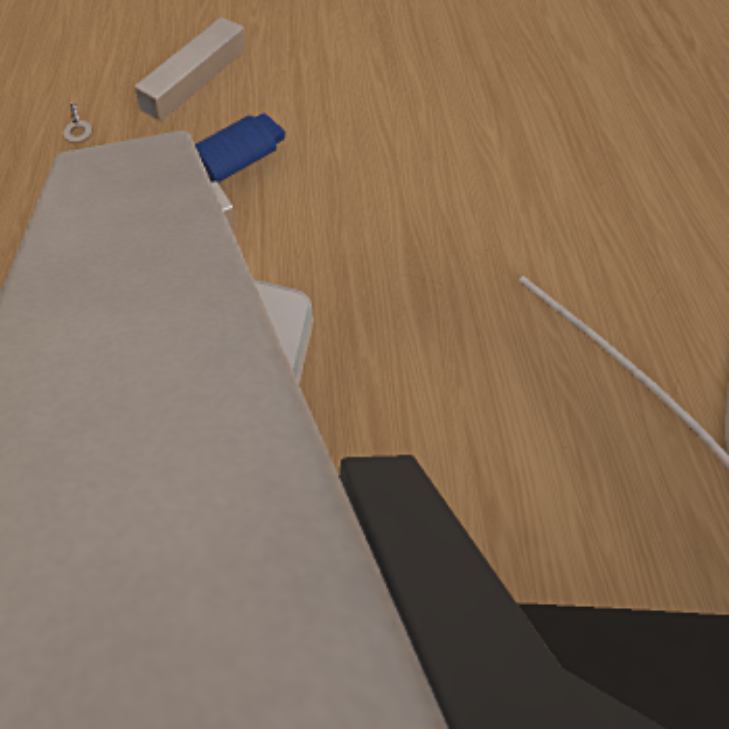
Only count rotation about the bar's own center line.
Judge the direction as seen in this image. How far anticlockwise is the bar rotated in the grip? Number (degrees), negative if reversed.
+8
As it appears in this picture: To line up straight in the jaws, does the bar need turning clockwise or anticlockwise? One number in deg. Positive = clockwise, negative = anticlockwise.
+8
